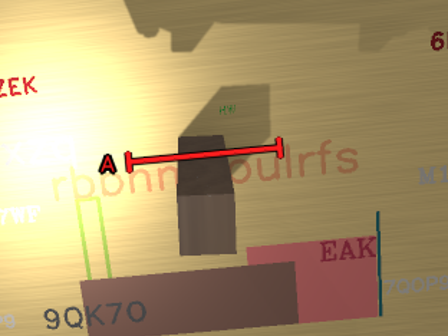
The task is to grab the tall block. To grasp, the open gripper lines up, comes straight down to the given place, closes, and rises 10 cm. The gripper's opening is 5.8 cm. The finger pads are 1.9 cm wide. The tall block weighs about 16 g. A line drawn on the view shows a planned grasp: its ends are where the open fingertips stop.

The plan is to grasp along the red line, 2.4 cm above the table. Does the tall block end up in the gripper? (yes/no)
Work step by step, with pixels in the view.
Open fingertips: (128, 162) and (279, 147)
Way in: clear.
The fingers overlap it by 4.3 cm from their tips.
Width at the pads: 1.9 cm
Once gripped, the pads press on it about 10° from head-on.
Weight: about 16 g
Center of mass: (204, 188), 0.8 cm horizontally from the middle of where it's gripped
The pads can hold that.
Answer: yes
